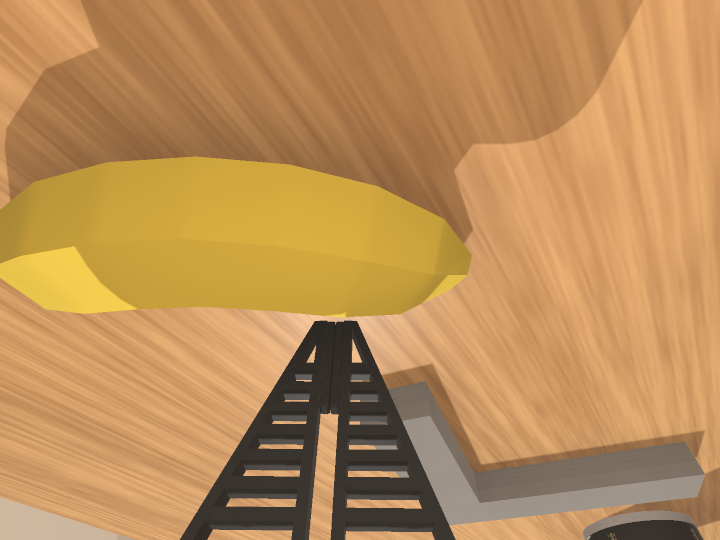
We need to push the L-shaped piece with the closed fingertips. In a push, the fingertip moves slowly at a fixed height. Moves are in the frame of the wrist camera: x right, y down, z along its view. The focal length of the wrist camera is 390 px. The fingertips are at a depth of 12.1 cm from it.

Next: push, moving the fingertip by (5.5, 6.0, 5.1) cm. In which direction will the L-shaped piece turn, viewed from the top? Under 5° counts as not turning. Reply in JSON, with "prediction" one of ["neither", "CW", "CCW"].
{"prediction": "neither"}
